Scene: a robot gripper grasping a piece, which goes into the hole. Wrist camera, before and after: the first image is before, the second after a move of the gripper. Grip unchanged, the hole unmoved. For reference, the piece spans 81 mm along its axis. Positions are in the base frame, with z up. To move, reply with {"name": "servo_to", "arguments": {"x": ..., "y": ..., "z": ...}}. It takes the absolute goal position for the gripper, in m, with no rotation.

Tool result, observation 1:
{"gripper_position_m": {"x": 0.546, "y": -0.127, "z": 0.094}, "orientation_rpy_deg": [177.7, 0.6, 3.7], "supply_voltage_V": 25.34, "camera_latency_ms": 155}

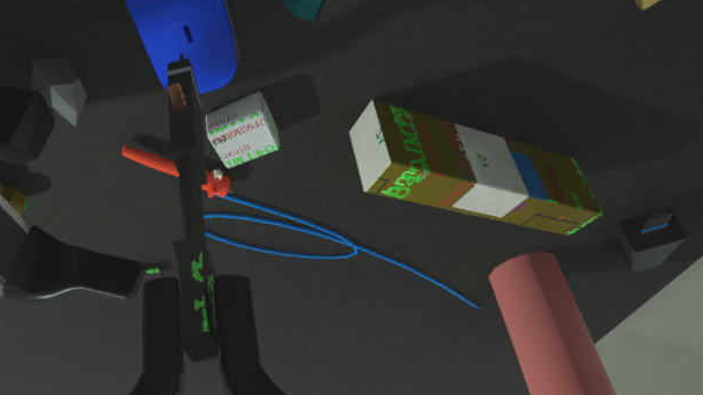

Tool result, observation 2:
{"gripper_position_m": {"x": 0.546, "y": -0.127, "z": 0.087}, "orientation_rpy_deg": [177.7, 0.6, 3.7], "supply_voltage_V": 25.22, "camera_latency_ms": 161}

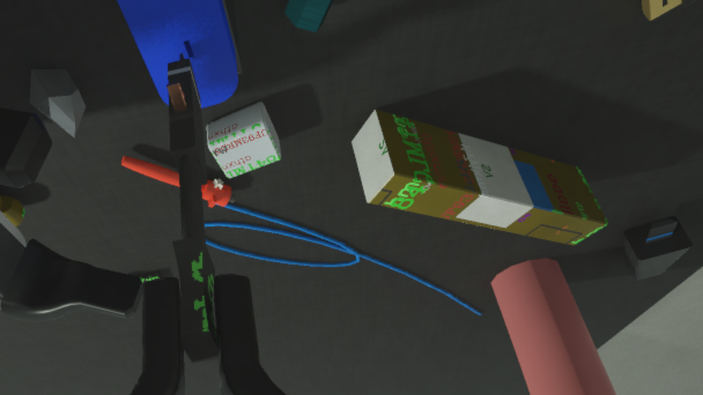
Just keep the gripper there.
{"name": "servo_to", "arguments": {"x": 0.546, "y": -0.127, "z": 0.087}}
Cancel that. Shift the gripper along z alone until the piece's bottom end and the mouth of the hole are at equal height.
{"name": "servo_to", "arguments": {"x": 0.546, "y": -0.127, "z": 0.085}}
